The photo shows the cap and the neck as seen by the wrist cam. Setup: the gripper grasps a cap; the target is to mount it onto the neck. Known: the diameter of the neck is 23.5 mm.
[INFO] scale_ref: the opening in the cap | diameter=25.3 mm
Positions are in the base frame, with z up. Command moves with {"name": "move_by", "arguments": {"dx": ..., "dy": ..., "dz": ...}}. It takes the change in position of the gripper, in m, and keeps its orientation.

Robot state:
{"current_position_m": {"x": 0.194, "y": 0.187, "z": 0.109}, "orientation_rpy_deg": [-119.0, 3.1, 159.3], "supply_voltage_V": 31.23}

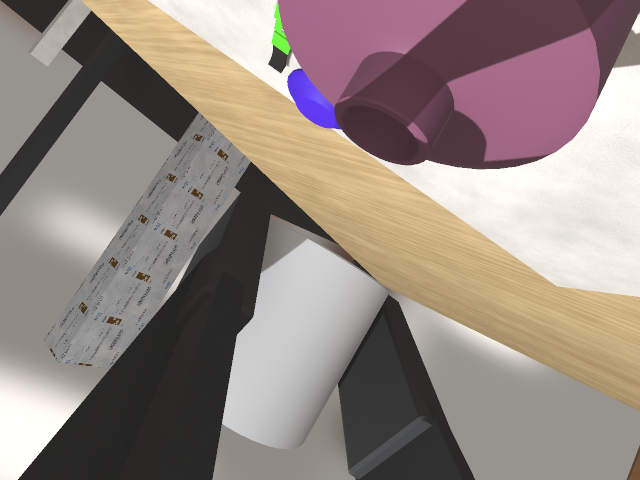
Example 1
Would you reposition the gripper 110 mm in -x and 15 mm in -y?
{"name": "move_by", "arguments": {"dx": -0.110, "dy": -0.015, "dz": 0.000}}
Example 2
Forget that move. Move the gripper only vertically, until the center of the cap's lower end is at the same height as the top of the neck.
{"name": "move_by", "arguments": {"dx": 0.000, "dy": 0.000, "dz": -0.029}}
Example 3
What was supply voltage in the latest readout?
31.23 V
